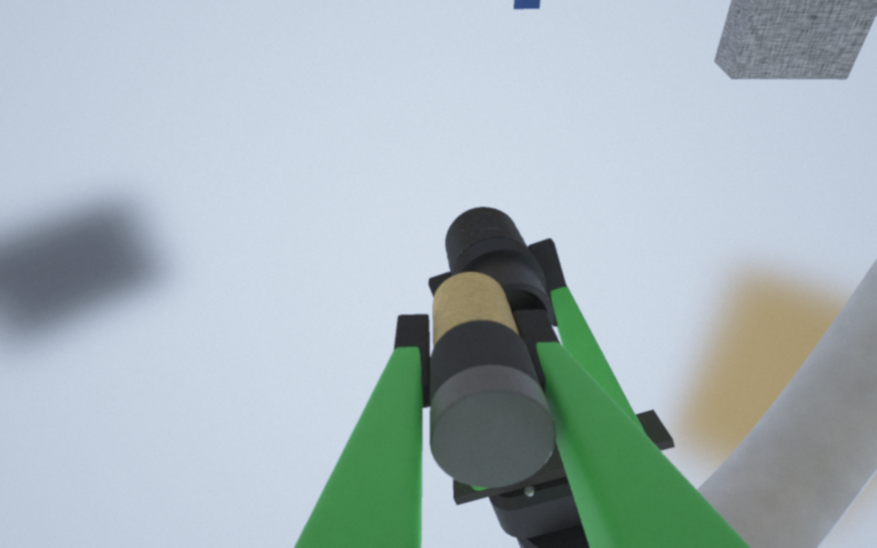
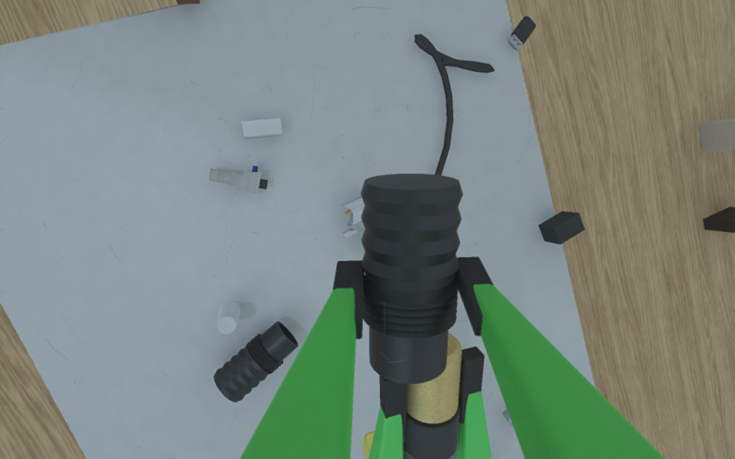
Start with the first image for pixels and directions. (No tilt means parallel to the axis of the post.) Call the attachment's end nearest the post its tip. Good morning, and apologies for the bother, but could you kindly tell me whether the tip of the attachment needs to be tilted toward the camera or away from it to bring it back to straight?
Toward

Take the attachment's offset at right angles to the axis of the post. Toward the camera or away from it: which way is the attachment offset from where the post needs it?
Away

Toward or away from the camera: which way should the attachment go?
Toward the camera

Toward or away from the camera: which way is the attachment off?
Away from the camera

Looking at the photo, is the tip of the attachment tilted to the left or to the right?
To the right.

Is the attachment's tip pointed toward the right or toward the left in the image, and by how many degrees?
Toward the right, 2°

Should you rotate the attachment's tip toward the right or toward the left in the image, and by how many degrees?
Toward the left, 2°

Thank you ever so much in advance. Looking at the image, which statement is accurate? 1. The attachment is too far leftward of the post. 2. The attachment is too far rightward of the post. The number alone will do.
2
